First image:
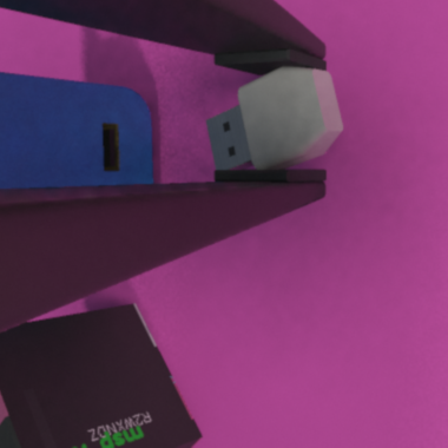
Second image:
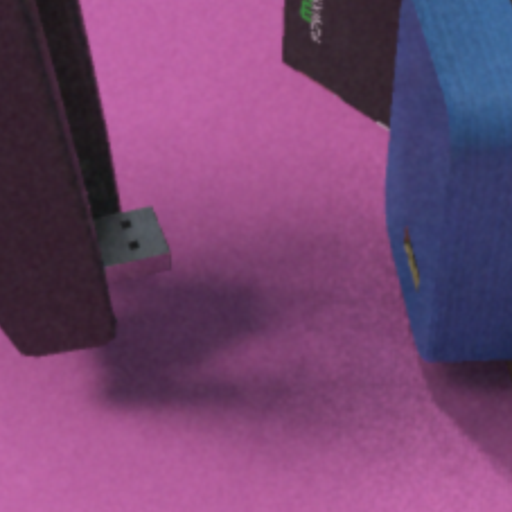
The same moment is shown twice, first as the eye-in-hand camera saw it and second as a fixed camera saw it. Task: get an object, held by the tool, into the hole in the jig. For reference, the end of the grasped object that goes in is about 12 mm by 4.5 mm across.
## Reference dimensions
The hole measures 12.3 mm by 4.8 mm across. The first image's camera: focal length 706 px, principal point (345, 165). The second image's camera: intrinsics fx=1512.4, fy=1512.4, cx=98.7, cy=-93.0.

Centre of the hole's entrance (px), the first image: (111, 147)
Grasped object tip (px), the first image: (218, 147)
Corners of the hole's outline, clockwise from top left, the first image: (102, 122), (118, 123), (120, 171), (103, 171)
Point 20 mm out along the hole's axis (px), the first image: (161, 140)
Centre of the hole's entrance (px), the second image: (411, 258)
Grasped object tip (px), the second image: (162, 237)
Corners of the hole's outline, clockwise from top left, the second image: (405, 223), (419, 275), (417, 294), (403, 242)
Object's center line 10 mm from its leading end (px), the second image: (106, 249)
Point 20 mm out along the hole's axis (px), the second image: (297, 263)
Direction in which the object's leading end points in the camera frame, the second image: [0.97, -0.18, 0.17]
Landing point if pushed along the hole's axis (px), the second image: (409, 226)
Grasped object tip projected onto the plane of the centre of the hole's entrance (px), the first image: (98, 162)
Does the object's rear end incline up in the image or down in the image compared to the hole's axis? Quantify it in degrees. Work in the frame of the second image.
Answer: Down, 10°
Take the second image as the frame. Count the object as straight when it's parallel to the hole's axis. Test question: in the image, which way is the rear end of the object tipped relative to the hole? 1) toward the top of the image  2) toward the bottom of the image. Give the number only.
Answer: 2
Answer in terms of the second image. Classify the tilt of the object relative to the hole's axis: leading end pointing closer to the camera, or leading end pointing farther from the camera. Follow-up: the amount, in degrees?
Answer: Farther, 8°
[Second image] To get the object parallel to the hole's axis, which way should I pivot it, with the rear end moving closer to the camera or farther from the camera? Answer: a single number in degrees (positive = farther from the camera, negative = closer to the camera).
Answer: 8
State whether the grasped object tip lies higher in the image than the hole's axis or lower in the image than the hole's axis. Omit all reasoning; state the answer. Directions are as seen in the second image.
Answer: Higher
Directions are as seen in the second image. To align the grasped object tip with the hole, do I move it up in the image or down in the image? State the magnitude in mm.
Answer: Down, 5 mm
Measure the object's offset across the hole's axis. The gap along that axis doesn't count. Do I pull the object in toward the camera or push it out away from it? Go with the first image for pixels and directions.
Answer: Push it out away from the camera, 4 mm.
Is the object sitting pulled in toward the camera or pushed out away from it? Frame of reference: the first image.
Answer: Pulled in toward the camera, 4 mm.
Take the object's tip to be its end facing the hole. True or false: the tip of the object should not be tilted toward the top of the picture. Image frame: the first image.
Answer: False
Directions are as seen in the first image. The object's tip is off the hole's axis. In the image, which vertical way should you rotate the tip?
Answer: Up
